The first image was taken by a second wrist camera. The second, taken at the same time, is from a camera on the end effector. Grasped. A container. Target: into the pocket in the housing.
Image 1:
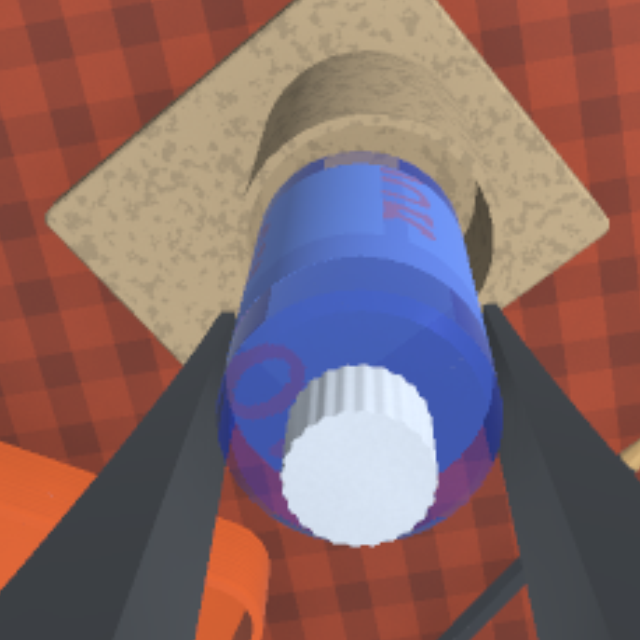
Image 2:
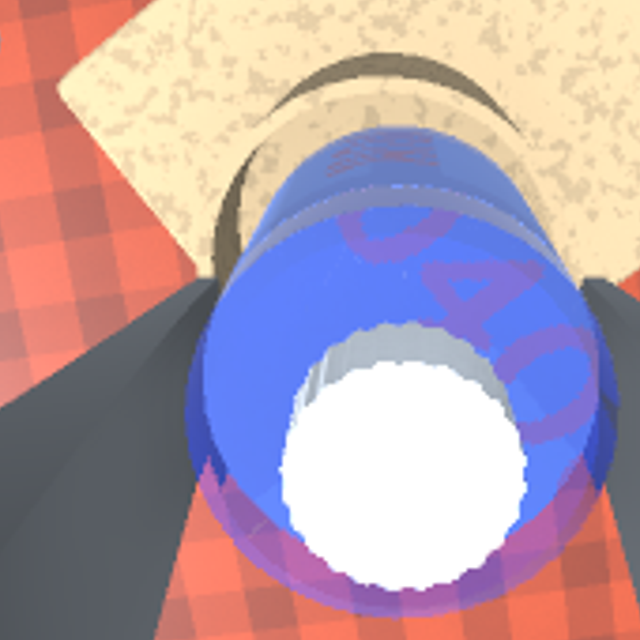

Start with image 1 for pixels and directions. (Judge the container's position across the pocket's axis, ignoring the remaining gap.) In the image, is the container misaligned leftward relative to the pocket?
Yes

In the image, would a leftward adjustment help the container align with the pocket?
No

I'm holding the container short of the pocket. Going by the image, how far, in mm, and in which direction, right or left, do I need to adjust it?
2.0 mm, right
